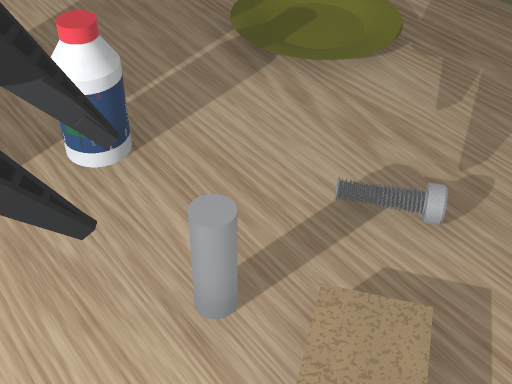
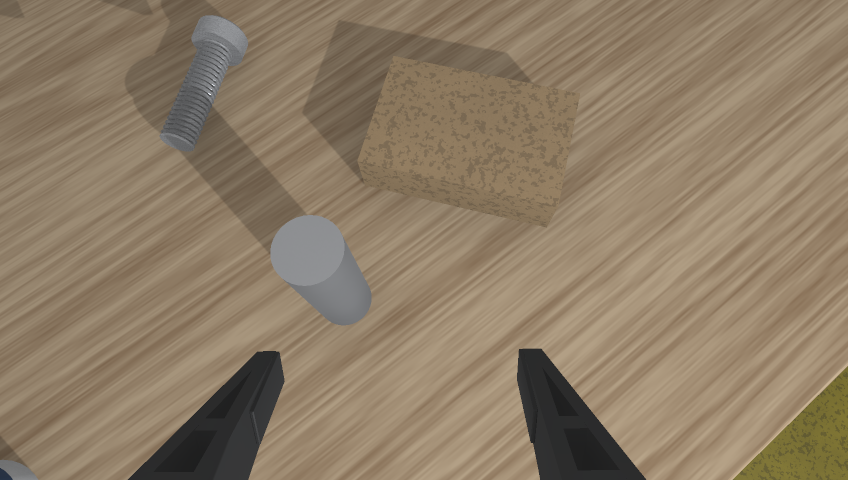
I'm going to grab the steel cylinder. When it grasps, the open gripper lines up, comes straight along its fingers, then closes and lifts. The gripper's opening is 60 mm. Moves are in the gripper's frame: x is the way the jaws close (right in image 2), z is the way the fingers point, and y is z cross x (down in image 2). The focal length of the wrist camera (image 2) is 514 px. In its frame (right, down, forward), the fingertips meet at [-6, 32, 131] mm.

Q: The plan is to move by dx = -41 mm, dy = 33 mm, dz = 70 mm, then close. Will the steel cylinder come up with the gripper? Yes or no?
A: No
